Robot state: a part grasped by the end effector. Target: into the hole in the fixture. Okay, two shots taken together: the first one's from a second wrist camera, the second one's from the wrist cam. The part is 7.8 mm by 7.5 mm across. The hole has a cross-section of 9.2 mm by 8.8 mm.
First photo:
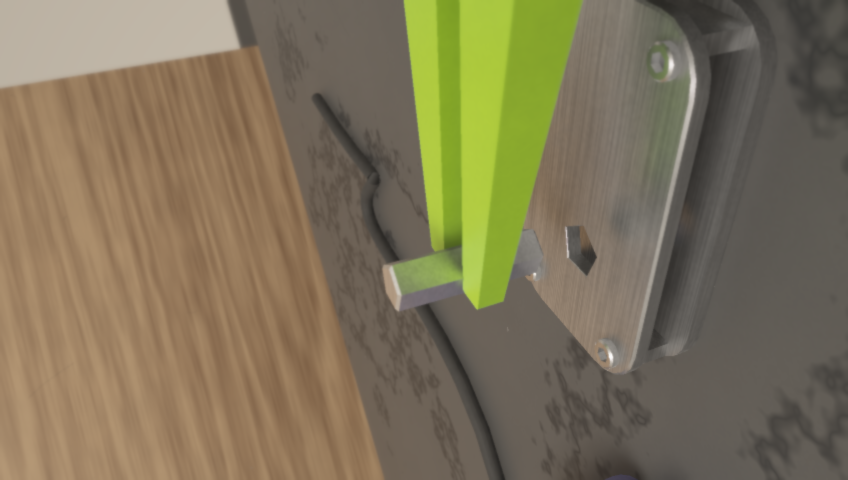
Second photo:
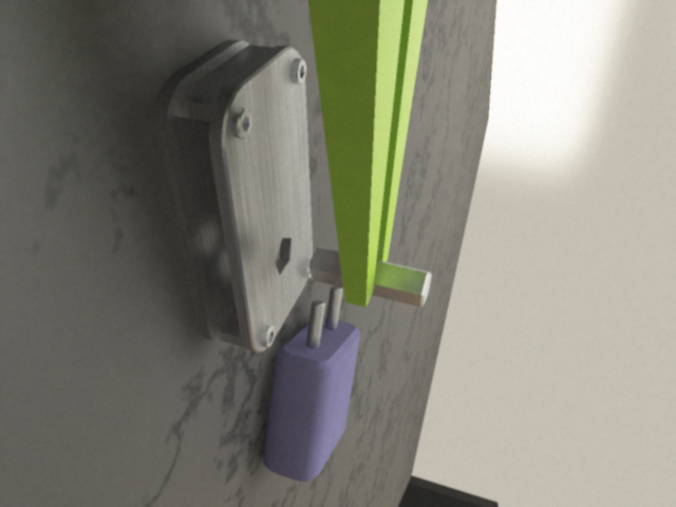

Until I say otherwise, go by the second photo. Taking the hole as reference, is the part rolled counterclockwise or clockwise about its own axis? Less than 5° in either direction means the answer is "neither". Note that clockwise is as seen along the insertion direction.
neither
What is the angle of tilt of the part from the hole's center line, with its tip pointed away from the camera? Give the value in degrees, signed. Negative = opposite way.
1
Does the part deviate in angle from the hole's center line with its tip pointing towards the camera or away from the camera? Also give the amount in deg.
Away, 1°
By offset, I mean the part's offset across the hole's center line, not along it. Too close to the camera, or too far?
Too close.
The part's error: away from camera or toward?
Toward the camera.
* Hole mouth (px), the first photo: [579, 248]
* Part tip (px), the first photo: [533, 248]
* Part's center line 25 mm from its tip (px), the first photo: [391, 286]
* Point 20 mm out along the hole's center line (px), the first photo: [473, 280]
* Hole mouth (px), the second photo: [283, 255]
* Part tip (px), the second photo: [314, 261]
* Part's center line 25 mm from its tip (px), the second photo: [426, 288]
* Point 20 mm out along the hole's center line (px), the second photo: [368, 273]
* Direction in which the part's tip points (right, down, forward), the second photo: [-0.94, -0.22, 0.28]
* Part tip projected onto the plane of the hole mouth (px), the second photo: [280, 254]
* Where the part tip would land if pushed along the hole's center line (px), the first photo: [575, 235]
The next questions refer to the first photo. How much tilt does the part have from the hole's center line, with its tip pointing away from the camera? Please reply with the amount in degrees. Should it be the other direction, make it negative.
-1
